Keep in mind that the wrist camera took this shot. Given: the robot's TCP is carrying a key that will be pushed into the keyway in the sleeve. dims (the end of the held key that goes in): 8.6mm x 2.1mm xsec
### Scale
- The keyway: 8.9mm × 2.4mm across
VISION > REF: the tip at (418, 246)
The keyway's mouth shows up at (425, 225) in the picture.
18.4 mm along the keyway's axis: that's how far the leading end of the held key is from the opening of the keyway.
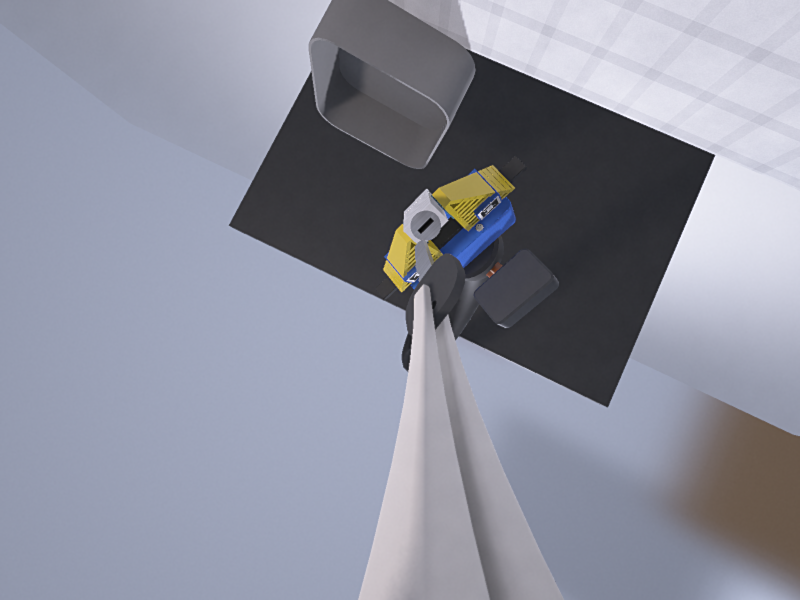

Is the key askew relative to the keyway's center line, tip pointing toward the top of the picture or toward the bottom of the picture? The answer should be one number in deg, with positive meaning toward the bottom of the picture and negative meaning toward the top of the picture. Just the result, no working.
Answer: -4.1
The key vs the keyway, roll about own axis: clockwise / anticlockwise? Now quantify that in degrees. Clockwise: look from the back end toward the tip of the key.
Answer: Anticlockwise, 10.9°
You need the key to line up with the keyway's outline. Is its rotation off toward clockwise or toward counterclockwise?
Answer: It's off toward counterclockwise.
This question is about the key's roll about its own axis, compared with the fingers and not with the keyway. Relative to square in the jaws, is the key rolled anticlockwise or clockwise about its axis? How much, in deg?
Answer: 0.0°
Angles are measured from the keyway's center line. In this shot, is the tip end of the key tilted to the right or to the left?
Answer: It's tilted to the left.
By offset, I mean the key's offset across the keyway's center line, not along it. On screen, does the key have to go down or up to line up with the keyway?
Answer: Up
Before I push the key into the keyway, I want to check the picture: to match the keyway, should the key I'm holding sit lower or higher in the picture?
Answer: higher
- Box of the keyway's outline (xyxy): [417, 217, 434, 234]
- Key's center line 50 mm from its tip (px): (434, 301)
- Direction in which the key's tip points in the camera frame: [-0.07, -0.49, 0.87]
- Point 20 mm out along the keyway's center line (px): (427, 237)
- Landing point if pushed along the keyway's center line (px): (417, 234)
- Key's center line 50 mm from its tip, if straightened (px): (422, 292)
